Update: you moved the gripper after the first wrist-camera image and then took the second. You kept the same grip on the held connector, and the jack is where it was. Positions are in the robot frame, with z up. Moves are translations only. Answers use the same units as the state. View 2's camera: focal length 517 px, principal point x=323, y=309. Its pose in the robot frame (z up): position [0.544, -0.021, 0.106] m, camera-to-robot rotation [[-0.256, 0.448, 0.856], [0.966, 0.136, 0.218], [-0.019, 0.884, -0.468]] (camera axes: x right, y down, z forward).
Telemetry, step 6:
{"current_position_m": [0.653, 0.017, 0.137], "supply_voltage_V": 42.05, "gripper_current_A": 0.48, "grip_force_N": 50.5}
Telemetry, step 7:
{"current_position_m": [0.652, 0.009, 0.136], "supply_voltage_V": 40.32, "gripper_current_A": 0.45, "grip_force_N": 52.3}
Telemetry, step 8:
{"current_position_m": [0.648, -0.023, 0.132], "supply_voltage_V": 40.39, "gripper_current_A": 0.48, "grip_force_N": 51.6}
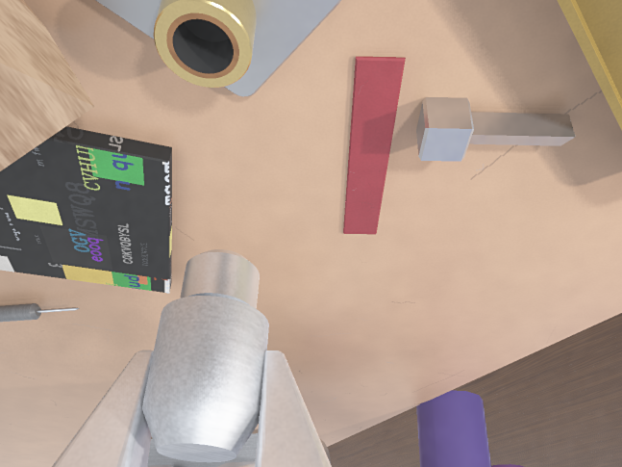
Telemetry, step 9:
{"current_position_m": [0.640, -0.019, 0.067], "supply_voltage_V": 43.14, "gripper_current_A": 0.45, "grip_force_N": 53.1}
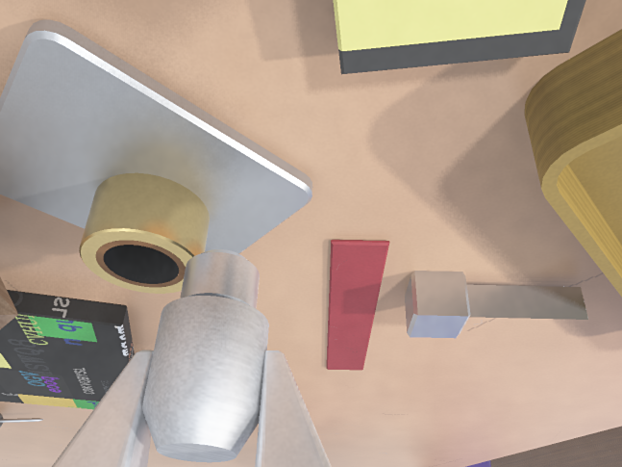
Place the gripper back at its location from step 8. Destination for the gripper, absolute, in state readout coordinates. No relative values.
[0.648, -0.023, 0.132]
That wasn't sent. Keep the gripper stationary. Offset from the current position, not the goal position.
[0.000, 0.000, 0.000]
